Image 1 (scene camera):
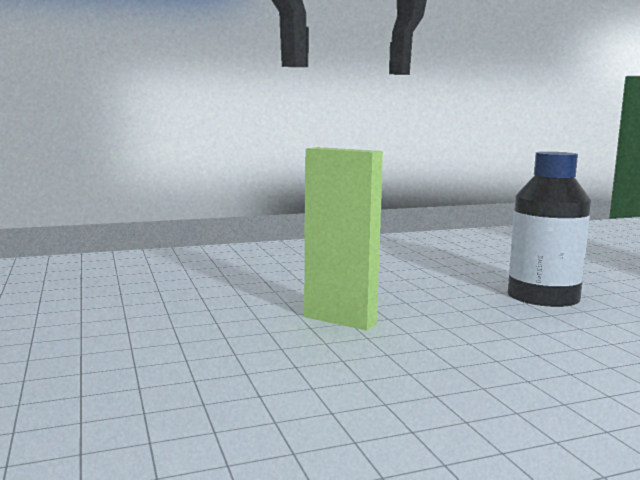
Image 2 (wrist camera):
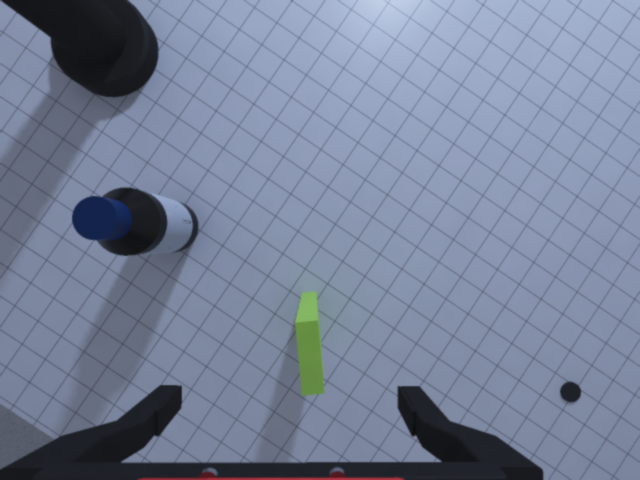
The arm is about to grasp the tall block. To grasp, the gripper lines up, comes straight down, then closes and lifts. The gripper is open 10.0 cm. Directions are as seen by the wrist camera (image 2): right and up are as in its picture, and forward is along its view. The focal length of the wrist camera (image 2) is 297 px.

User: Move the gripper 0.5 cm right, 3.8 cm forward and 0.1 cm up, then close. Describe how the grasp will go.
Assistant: The fingers miss it, and close on air.
